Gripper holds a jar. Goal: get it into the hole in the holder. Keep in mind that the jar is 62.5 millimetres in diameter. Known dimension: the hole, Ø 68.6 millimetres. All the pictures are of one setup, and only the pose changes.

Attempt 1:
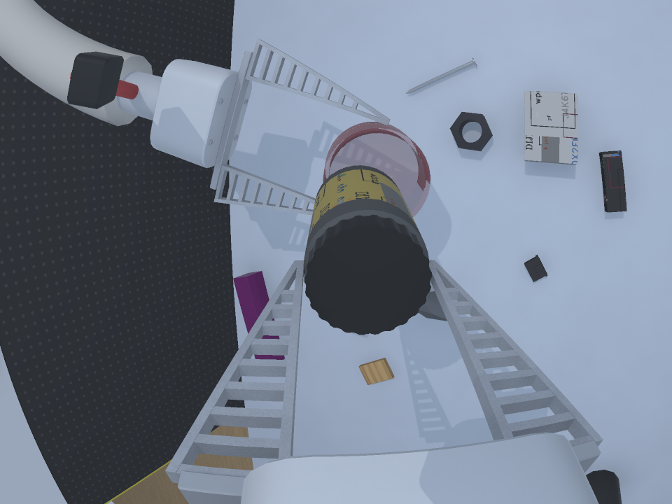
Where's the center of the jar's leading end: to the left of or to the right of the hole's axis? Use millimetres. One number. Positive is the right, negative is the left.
-16.8
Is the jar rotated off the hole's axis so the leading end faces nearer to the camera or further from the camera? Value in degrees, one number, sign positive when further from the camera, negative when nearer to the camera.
0
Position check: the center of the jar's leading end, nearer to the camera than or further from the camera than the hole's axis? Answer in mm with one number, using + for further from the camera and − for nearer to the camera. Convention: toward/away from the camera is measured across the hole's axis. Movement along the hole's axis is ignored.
15.2
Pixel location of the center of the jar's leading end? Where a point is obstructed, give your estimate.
[358, 207]
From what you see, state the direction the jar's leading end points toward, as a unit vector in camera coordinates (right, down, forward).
[0.01, -0.44, 0.90]

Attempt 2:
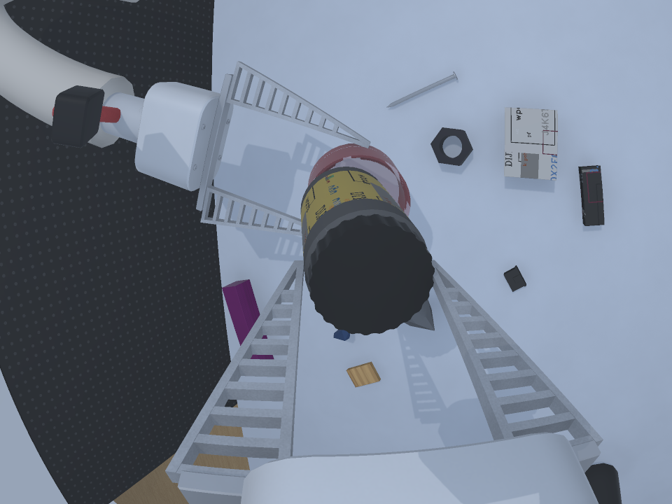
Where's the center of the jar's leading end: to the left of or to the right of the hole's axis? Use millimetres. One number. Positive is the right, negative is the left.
-10.2
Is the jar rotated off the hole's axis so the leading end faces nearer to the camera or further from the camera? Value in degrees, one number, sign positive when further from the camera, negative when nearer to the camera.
2
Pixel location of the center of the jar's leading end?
[344, 208]
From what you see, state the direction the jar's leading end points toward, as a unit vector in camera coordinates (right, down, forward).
[-0.10, -0.43, 0.90]
